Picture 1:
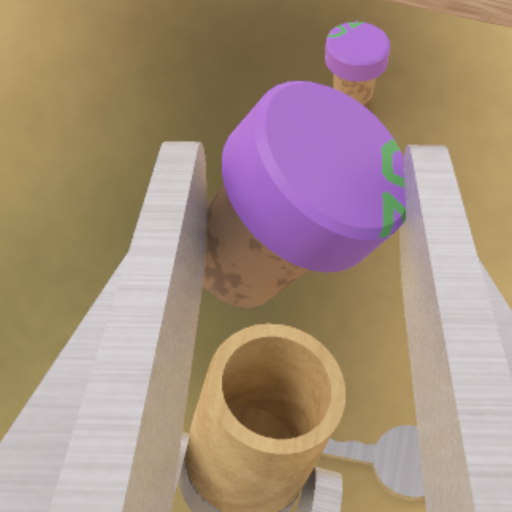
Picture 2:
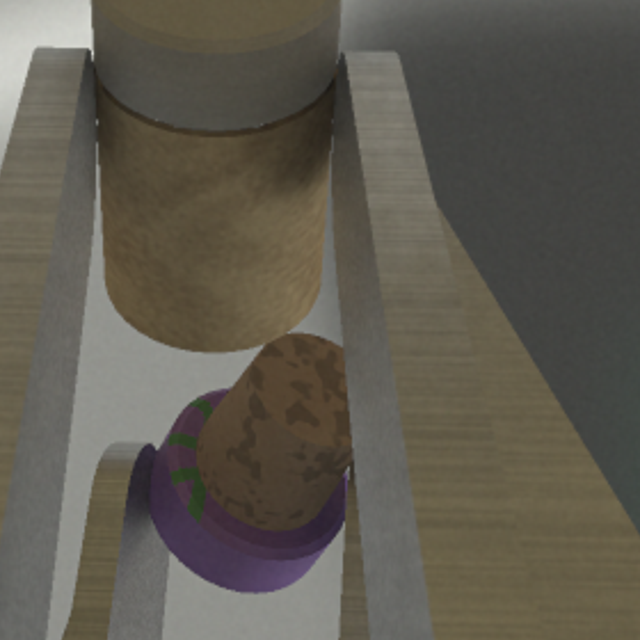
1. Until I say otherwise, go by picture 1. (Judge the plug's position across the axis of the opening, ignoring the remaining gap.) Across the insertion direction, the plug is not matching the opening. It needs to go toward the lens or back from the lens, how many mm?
Toward the lens, 4 mm.
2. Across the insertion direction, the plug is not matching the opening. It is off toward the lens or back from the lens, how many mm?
Back from the lens, 4 mm.
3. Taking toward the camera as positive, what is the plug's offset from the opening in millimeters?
-4 mm
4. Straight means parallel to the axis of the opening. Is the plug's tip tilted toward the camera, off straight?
Yes.
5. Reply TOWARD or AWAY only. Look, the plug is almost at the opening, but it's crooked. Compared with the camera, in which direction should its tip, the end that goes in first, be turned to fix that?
AWAY
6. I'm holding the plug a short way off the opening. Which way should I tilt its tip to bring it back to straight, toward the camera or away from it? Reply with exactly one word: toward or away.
away
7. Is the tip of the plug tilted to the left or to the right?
The tip is tilted to the left.
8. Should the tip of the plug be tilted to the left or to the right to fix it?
The tip should be tilted to the right.
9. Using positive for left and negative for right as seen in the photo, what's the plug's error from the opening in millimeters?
+13 mm
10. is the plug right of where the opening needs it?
no
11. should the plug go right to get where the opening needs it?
yes
